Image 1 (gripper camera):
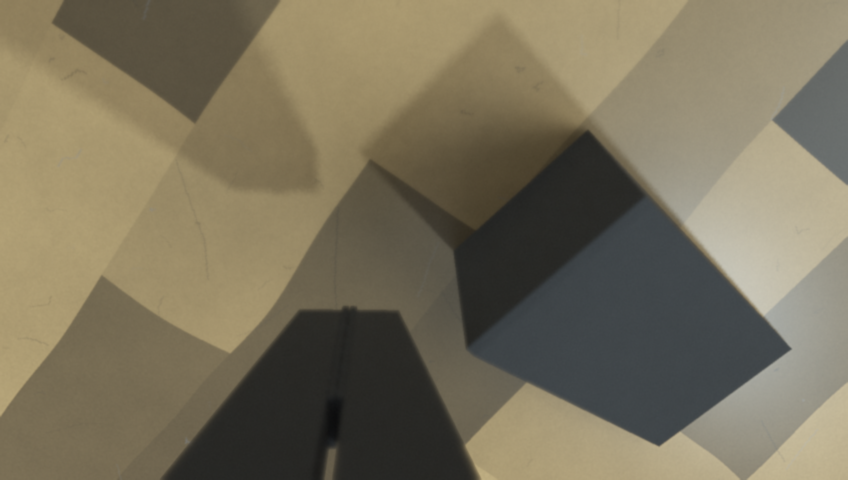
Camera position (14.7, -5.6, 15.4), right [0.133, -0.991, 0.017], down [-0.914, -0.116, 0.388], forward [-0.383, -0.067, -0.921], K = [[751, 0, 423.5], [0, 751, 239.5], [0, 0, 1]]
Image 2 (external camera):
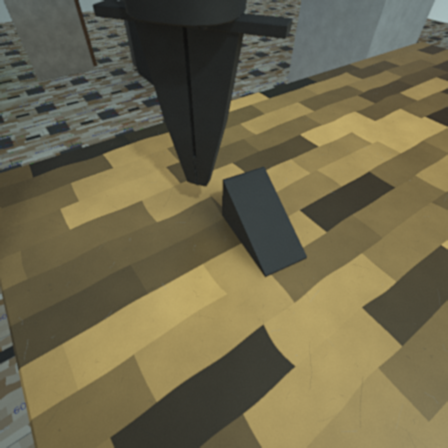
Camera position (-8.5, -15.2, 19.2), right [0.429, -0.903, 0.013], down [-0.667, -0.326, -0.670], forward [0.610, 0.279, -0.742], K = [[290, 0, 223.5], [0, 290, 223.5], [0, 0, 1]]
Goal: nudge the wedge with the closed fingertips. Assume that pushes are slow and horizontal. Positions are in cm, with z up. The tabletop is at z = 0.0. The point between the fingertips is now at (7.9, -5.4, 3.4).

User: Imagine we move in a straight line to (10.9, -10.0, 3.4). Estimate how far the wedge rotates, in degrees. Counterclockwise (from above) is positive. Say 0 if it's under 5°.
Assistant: -14
